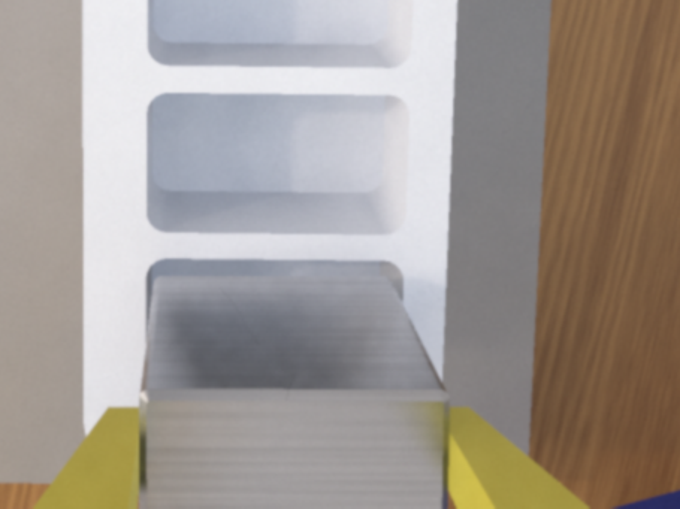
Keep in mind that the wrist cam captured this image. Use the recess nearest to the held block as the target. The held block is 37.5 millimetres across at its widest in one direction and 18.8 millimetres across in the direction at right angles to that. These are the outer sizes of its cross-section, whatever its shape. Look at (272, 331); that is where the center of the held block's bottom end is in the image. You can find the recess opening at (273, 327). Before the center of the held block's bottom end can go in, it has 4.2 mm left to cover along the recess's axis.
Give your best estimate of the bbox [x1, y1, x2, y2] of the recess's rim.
[145, 258, 404, 396]

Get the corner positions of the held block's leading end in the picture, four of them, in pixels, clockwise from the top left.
(160, 279), (384, 280), (383, 383), (160, 382)

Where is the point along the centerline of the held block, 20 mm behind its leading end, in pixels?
(282, 392)

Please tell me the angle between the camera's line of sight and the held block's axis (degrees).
23.6

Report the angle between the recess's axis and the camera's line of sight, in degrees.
25.8

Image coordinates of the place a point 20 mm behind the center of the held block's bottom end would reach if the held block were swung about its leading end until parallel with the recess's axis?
(282, 397)

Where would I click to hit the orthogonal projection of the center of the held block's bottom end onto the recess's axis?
(275, 339)

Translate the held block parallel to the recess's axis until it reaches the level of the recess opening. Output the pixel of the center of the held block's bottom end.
(270, 319)

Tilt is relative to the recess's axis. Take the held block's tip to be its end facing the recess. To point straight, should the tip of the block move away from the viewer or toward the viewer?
toward

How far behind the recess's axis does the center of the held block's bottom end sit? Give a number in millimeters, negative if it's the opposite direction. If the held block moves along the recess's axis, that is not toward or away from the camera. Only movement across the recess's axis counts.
-1.4

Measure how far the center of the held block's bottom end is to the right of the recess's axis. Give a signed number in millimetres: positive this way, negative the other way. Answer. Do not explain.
-0.4

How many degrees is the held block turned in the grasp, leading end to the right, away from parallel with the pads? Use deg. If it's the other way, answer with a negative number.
0.2

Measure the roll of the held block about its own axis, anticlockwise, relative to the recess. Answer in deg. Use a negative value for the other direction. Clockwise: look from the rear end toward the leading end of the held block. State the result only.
0.6
